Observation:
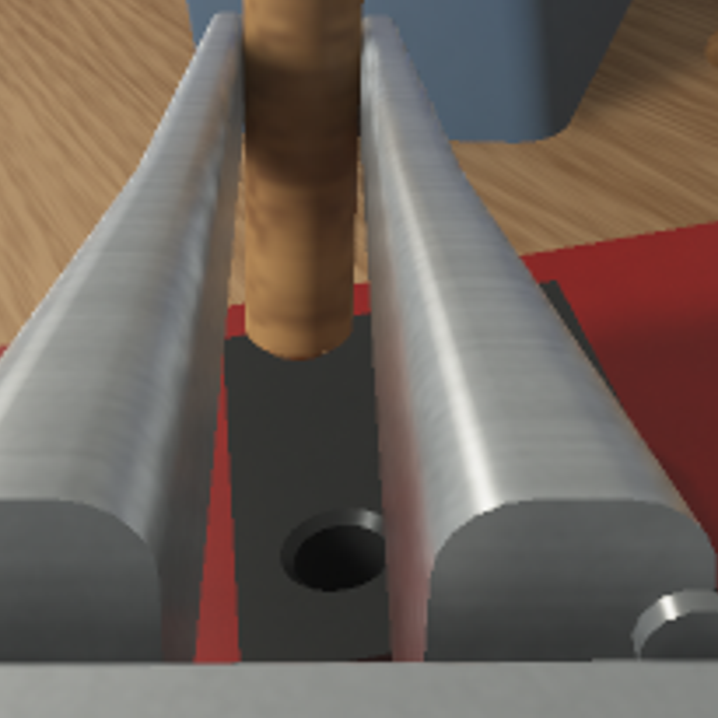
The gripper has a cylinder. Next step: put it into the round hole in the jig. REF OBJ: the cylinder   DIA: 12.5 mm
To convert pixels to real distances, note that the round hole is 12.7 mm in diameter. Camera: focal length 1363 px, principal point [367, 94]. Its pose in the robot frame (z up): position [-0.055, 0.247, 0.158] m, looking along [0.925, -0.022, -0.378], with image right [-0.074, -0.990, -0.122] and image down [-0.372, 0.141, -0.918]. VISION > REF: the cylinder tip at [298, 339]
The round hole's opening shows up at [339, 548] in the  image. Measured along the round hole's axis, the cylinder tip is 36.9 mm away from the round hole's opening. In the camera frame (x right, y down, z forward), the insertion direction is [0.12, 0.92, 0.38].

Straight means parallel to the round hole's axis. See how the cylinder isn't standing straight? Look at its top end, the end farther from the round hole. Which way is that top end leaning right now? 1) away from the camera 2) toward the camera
2
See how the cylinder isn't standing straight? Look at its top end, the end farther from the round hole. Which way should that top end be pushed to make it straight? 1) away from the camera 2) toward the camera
1
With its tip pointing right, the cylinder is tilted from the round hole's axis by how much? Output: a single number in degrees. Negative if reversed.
-9
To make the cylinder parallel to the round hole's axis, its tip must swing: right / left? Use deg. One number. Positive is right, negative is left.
9
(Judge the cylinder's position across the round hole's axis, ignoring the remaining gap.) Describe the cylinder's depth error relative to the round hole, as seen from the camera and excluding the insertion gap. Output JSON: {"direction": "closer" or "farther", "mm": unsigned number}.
{"direction": "closer", "mm": 7}
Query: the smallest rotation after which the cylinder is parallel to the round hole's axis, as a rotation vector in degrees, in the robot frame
[-9, 2, 0]
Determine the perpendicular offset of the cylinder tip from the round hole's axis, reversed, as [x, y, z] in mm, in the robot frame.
[7.0, -0.3, 0.0]
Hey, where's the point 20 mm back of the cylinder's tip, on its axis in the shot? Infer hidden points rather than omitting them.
[300, 186]
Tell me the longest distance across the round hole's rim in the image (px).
96
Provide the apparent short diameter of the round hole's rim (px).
65
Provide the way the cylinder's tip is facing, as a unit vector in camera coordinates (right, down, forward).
[-0.03, 0.92, 0.40]
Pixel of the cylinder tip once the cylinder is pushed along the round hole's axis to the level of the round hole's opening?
[339, 586]
